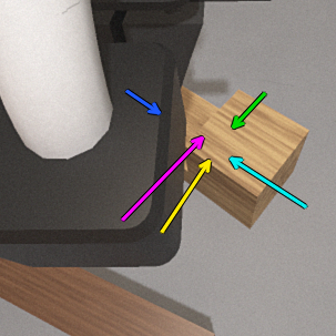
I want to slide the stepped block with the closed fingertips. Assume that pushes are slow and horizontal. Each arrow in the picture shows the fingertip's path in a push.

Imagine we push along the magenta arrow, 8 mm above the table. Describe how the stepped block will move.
It slides, and turns clockwise by about 40° (seen from above).
